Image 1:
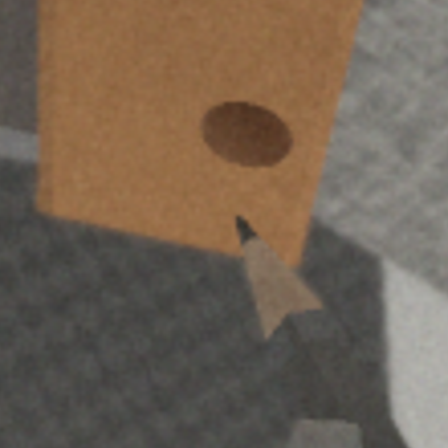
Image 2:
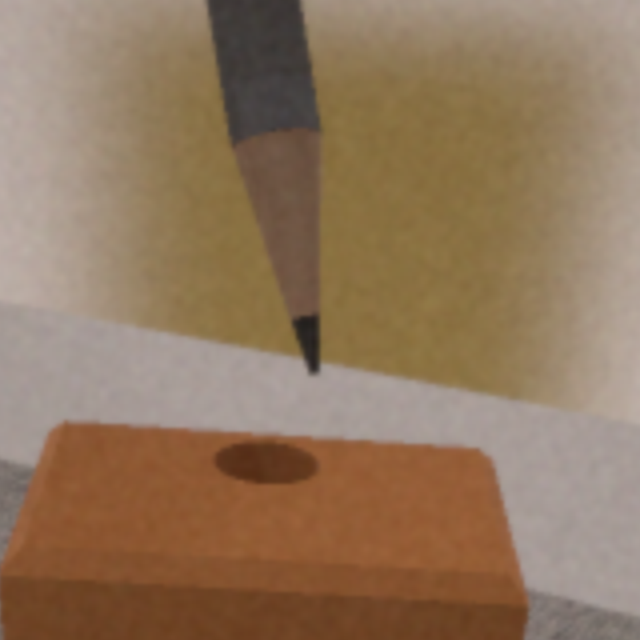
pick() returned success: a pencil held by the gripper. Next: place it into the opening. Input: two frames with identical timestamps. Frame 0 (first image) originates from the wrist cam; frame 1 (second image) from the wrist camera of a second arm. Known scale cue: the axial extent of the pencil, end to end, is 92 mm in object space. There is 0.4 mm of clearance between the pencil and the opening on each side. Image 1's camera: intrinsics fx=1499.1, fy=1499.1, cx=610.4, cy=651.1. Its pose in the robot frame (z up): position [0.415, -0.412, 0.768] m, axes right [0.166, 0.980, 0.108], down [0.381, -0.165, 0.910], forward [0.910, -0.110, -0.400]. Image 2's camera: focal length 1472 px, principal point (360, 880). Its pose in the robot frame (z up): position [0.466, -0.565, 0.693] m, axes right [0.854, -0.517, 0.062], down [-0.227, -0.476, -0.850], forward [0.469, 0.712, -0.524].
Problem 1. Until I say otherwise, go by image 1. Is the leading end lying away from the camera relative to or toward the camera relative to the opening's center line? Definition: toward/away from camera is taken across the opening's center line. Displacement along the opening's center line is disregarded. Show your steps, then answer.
Image 1: leading end at (238, 219), opening at (246, 135)
Image 2: leading end at (314, 374), opening at (266, 462)
Let g be the gap along the axis, d the offset away from image 1's camera, and s the offset to the right in image 1
s ≈ 0.3 mm
In image 1 it looks 8.0 mm out along the axis: 0.73 g + 0.68 d = 8.0
In image 2 it looks 3.6 mm across the axis (right is positive): 1.0 d - 0.02 s = 3.6
Solving: g = 7.6 mm, d = 3.6 mm
Answer: Away
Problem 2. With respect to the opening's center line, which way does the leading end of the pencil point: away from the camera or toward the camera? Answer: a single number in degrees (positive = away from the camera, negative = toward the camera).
+13
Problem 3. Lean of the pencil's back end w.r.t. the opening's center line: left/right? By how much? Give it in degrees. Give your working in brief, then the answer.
Leading end at (238, 219)
20 mm back along its center line: (313, 356)
If it were straight, that would be at (215, 385)
The difference has a component of 92.5 px right
At about 10.98 px/mm, that's 92.5 / 10.98 = 8.4 mm
Its back end leans asin(8.4 / 20) = 25° that way, so its leading end points left
Answer: 25 degrees right
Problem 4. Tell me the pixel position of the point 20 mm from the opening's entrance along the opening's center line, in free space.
(224, 296)
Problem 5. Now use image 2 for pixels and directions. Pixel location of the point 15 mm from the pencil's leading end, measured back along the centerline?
(282, 178)
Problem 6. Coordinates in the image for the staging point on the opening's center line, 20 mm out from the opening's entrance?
(277, 210)
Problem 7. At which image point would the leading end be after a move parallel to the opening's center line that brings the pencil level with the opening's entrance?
(309, 463)
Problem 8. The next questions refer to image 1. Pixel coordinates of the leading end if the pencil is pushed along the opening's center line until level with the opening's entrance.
(246, 161)
